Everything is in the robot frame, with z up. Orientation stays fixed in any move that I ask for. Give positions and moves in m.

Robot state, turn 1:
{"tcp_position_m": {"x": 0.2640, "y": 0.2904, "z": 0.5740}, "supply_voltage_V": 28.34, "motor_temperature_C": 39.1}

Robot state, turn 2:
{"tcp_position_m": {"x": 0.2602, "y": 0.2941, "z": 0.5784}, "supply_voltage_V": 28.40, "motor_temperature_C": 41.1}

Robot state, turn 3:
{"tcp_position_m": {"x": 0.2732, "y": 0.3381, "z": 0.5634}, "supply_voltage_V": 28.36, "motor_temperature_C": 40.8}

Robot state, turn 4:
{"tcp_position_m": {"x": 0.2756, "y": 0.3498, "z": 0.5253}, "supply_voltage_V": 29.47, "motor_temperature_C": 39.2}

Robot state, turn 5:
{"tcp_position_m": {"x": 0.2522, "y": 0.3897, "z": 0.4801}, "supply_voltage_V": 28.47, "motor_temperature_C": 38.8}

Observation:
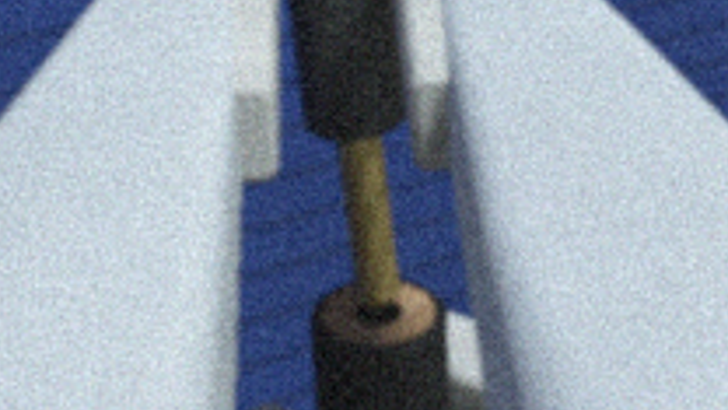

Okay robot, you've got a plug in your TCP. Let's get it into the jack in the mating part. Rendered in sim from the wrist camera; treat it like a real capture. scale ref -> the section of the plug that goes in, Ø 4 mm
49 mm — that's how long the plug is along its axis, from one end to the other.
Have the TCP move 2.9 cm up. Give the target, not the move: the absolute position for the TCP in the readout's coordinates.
{"x": 0.2522, "y": 0.3897, "z": 0.5091}

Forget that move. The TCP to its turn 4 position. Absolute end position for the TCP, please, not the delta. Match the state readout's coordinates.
{"x": 0.2756, "y": 0.3498, "z": 0.5253}
